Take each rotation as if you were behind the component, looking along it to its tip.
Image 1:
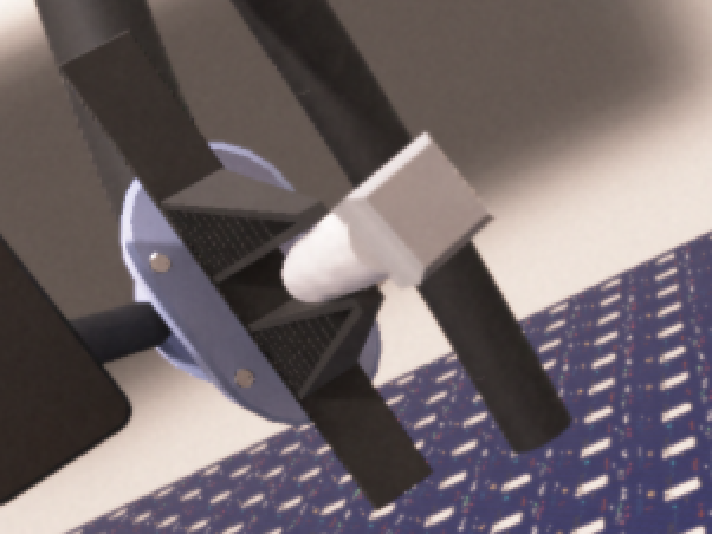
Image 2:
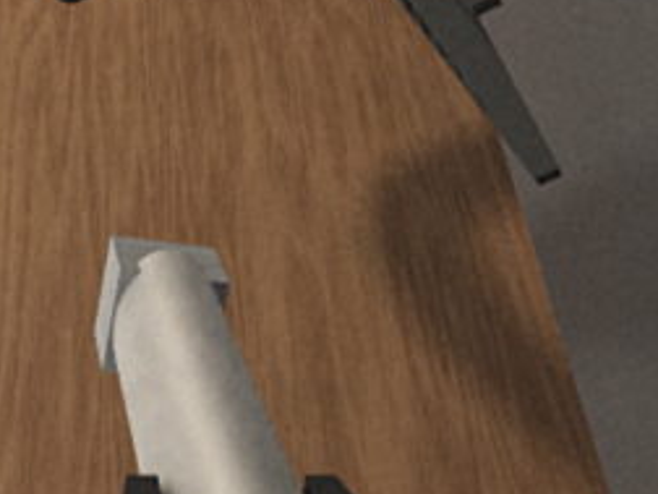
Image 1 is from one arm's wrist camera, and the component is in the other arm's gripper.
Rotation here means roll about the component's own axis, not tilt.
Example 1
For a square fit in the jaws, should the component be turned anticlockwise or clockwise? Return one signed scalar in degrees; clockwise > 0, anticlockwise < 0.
-8.4
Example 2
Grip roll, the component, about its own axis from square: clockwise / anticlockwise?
clockwise
